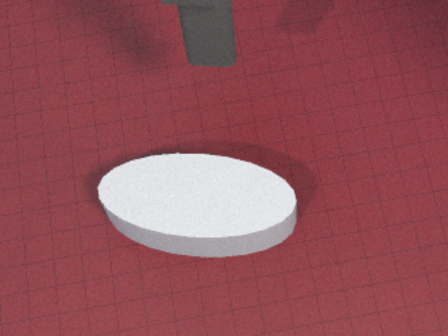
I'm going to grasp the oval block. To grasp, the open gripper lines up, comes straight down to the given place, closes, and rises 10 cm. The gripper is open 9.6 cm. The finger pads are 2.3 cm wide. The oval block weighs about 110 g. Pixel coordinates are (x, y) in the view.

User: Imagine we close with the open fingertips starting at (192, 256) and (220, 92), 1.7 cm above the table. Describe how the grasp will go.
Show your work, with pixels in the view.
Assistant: Way in: clear.
The fingers overlap it by 1.7 cm from their tips.
Width at the pads: 4.5 cm
Once gripped, the pads press on it head-on.
Weight: about 110 g
Center of mass: (199, 205), 0.1 cm horizontally from the middle of where it's gripped
The pads can hold that.
Answer: It's held firmly, and lifts cleanly.
